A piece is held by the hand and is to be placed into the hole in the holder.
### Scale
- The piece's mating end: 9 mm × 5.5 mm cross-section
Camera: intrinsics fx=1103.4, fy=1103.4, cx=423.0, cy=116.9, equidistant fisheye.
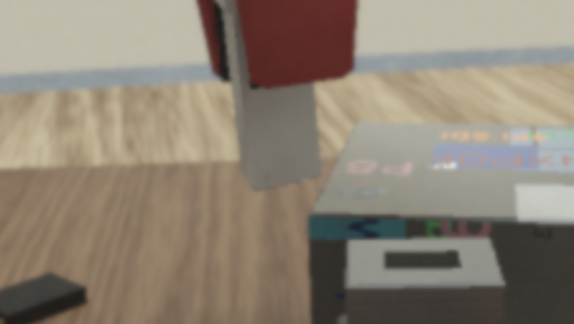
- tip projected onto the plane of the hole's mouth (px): (284, 246)
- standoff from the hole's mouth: 9.5 mm
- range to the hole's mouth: 13.8 cm
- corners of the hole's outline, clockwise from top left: (383, 251), (457, 250), (462, 268), (384, 269)
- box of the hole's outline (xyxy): [383, 250, 462, 269]
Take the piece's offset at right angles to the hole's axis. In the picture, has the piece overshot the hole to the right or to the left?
It has overshot to the left.
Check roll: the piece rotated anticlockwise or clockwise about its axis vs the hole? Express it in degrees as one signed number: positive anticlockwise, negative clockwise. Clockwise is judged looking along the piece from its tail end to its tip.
20
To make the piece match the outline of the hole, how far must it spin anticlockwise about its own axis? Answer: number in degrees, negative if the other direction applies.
-20
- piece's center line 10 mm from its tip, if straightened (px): (279, 98)
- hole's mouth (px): (422, 259)
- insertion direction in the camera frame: [0.00, 0.97, 0.25]
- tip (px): (281, 176)
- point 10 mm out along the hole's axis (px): (422, 183)
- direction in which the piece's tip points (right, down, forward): [0.04, 0.90, 0.43]
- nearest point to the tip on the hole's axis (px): (422, 187)
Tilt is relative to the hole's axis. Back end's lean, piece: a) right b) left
b
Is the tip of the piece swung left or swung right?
It's swung right.
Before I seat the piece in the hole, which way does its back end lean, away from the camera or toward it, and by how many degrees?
Toward the camera, by 11 degrees.
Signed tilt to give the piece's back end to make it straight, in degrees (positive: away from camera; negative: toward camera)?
+11°
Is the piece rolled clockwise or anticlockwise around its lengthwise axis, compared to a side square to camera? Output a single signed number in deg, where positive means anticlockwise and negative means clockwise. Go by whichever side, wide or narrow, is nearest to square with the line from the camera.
14
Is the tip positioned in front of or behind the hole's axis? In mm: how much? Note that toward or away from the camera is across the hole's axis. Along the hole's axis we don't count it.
behind, 5.3 mm
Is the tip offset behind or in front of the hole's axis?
behind
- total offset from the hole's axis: 18.2 mm
